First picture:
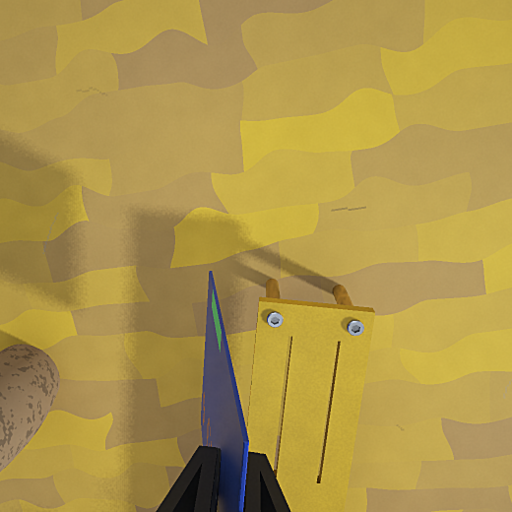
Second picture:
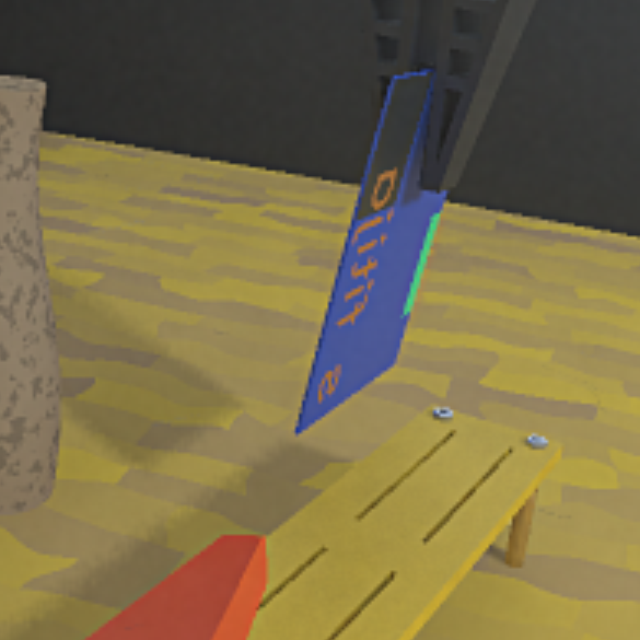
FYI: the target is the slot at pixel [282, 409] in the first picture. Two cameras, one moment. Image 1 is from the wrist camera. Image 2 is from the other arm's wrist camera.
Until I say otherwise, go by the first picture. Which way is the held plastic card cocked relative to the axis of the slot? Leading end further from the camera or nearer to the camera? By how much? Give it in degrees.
0.8° nearer
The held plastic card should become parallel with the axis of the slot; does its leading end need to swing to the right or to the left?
right
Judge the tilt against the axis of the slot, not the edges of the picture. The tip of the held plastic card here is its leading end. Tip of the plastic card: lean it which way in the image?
Right
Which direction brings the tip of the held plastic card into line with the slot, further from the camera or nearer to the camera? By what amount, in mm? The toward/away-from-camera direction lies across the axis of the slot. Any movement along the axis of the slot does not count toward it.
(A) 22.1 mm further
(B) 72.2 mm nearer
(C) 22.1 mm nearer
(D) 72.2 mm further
A
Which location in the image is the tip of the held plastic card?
[205, 347]
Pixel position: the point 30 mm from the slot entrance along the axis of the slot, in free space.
[286, 467]
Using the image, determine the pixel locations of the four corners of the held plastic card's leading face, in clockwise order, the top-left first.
[208, 274], [211, 274], [203, 415], [200, 415]
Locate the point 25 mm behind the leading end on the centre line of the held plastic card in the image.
[211, 388]
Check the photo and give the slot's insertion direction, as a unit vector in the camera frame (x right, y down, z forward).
[0.15, -0.25, 0.96]
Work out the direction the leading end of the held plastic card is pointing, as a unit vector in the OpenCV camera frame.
[0.00, -0.27, 0.96]
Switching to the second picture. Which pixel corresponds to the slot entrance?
[410, 471]
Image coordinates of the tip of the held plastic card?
[348, 397]
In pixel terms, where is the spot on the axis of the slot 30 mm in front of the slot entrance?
[427, 349]
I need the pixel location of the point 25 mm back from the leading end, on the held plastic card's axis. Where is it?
[373, 308]
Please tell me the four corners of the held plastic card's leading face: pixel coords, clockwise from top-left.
[296, 432], [389, 365], [392, 367], [300, 433]
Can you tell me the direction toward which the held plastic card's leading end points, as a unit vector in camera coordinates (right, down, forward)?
[-0.30, 0.89, 0.33]
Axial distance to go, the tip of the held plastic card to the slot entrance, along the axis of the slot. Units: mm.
3.0 mm
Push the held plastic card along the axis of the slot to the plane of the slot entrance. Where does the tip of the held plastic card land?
[346, 408]
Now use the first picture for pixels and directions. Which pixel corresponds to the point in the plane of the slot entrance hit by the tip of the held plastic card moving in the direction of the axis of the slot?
[206, 343]
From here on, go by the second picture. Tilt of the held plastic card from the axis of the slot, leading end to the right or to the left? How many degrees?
8.0° left
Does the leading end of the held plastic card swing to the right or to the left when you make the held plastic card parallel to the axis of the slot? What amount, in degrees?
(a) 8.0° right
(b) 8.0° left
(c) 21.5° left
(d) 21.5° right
a
